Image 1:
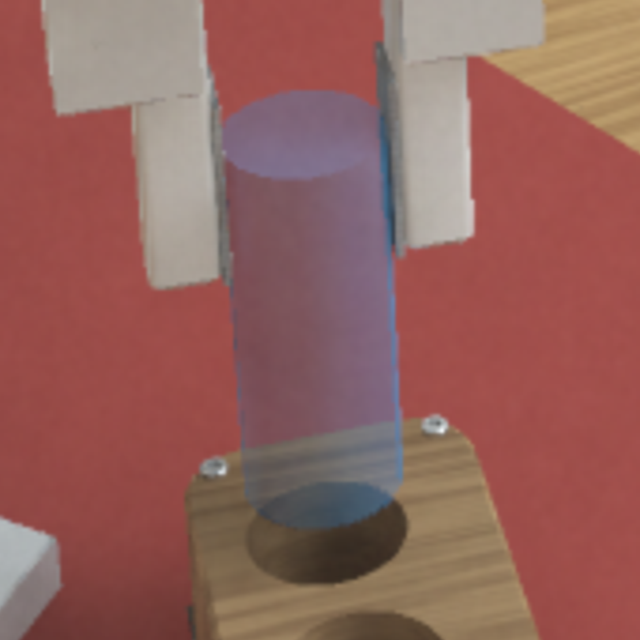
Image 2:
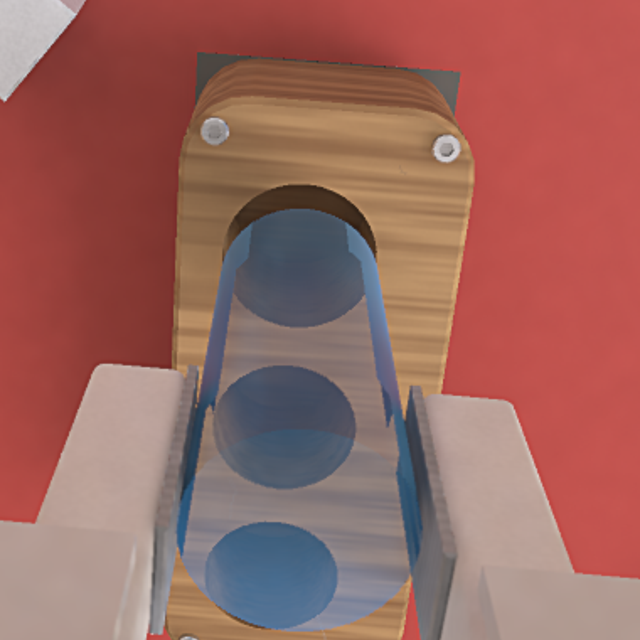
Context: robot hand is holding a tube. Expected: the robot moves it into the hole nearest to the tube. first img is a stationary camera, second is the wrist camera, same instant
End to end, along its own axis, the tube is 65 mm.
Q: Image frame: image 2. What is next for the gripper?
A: It's lined up and straight, so guide it straight in.
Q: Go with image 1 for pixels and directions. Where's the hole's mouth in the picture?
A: (327, 532)
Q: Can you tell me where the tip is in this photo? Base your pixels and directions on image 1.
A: (324, 483)
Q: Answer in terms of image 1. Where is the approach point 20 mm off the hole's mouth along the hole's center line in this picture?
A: (320, 429)
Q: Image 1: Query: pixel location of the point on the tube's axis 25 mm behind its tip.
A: (316, 352)
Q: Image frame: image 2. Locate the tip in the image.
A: (299, 281)
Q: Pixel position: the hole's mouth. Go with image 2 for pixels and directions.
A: (299, 257)
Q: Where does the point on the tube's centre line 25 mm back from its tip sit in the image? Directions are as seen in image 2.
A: (299, 354)
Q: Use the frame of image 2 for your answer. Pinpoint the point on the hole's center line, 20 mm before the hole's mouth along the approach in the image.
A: (299, 308)
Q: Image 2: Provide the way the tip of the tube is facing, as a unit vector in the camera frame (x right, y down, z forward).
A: [0.04, -0.41, 0.91]
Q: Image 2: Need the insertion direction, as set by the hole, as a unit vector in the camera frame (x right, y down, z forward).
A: [0.04, -0.41, 0.91]
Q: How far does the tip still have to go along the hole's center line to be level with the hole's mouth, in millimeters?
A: 10 mm
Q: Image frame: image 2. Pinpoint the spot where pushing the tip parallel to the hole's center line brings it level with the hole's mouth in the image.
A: (299, 258)
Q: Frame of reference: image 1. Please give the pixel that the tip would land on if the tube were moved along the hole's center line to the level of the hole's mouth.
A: (327, 532)
